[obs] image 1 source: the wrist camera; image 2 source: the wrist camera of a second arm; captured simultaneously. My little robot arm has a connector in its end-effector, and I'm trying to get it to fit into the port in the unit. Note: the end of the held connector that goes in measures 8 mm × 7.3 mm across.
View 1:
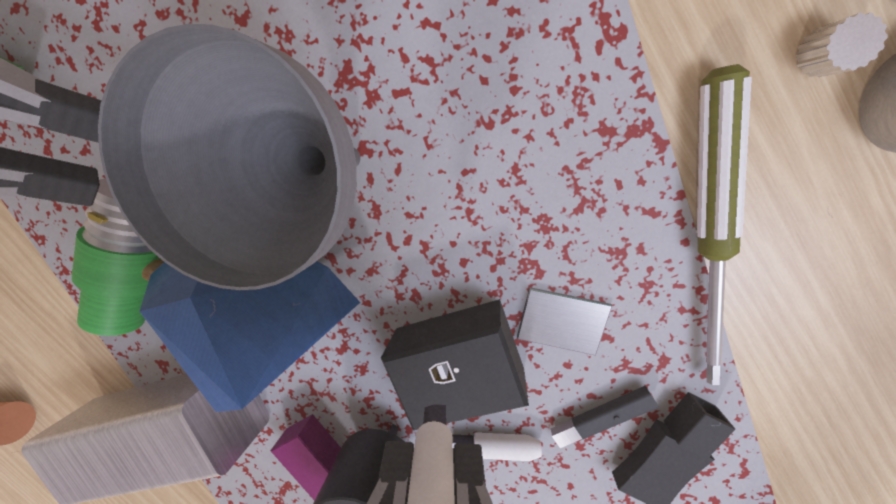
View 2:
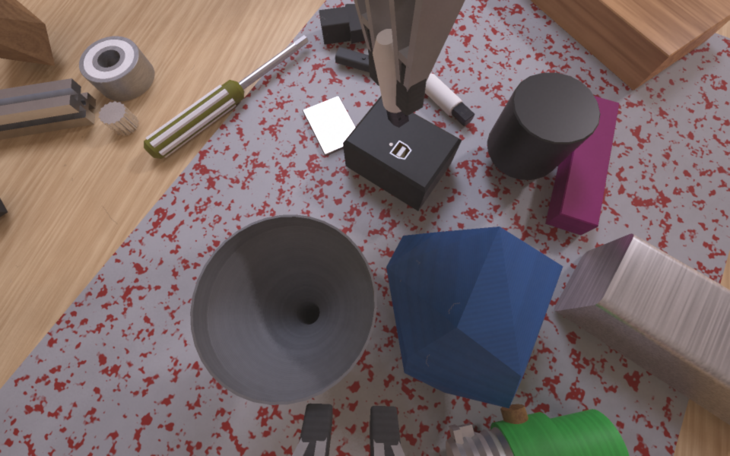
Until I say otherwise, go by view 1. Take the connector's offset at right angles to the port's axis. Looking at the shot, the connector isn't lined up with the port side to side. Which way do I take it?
Left

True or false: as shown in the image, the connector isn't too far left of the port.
True

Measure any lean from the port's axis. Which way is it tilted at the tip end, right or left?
left

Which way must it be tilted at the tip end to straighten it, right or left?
right

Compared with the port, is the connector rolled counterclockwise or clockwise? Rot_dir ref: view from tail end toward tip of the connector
Clockwise

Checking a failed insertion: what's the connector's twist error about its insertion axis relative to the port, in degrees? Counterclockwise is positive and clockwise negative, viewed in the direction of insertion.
-22.2°

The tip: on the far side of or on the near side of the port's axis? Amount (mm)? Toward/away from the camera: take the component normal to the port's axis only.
3.2 mm to the near side

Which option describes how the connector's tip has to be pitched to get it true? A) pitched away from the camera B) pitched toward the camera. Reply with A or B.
B

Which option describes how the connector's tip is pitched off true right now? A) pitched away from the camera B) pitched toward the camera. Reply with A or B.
A
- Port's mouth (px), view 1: [441, 373]
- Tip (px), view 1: [435, 414]
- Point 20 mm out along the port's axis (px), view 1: [433, 405]
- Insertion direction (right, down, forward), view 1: [0.12, -0.28, 0.95]
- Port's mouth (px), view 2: [401, 150]
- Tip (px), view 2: [399, 119]
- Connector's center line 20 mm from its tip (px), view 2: [394, 89]
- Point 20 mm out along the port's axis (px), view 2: [405, 129]
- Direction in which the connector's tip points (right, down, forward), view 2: [0.19, 0.34, 0.92]
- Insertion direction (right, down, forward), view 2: [0.01, 0.31, 0.95]
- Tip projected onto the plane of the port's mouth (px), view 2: [395, 151]
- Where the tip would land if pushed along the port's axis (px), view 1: [445, 367]
